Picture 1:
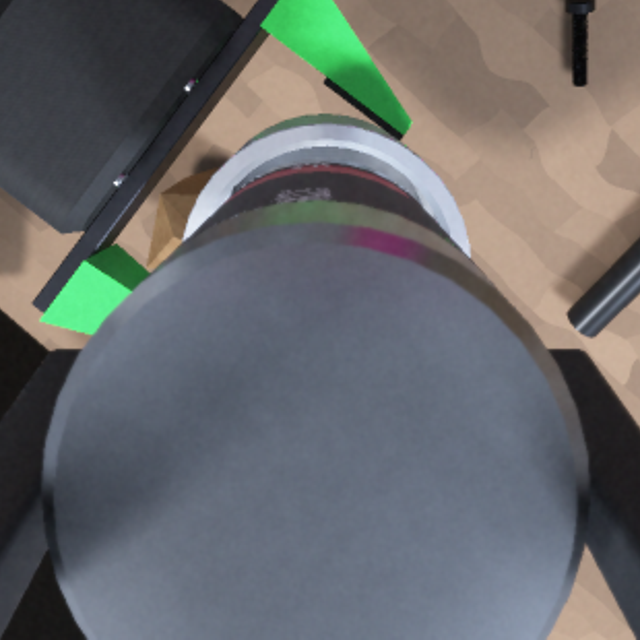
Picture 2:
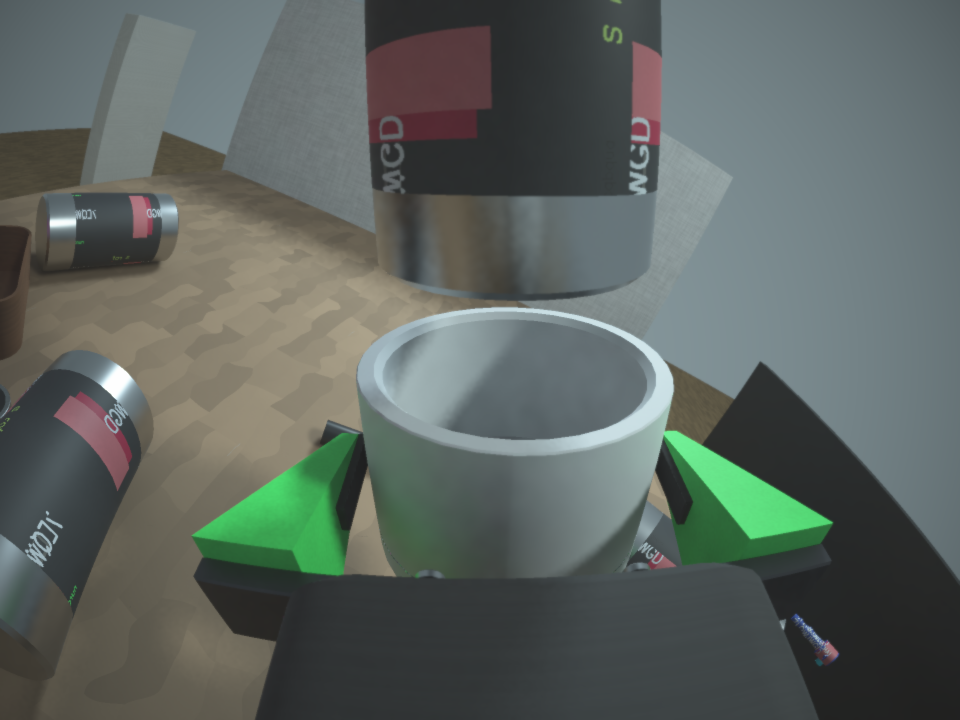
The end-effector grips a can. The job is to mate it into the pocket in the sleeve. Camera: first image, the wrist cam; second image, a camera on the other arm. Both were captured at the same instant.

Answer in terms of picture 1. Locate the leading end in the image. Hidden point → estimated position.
(322, 282)
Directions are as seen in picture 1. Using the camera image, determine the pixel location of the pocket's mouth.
(325, 268)
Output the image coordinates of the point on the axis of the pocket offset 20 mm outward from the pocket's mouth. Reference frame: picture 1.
(326, 285)
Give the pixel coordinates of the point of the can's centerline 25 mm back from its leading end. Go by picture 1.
(321, 304)
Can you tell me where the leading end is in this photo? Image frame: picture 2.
(514, 258)
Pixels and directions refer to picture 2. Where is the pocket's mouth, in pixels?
(515, 358)
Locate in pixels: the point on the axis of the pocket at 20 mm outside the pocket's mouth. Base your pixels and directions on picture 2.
(518, 283)
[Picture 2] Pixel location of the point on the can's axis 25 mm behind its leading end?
(514, 149)
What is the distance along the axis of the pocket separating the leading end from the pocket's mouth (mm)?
26.7 mm
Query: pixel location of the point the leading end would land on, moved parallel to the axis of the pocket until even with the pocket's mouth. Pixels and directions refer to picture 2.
(511, 362)
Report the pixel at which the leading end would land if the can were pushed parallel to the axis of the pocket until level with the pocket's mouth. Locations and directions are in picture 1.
(321, 259)
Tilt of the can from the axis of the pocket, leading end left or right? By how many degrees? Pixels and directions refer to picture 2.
Right, 1°
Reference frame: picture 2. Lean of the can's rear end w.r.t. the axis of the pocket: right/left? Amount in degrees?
Left, 1°
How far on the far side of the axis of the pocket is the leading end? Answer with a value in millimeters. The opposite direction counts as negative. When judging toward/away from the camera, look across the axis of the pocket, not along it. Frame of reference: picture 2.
-2.5
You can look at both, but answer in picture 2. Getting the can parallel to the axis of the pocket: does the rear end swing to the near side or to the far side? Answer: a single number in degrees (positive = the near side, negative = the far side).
-2
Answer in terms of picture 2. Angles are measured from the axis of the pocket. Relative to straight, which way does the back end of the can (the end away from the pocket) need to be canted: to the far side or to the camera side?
Far side
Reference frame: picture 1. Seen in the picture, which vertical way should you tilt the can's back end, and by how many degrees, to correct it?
Down, 2°
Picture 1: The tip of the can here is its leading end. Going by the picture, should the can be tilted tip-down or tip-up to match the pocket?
tip-up
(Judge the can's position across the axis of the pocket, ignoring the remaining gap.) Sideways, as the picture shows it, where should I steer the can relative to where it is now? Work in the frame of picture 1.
Further right
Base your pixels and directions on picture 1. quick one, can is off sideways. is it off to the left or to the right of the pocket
to the left
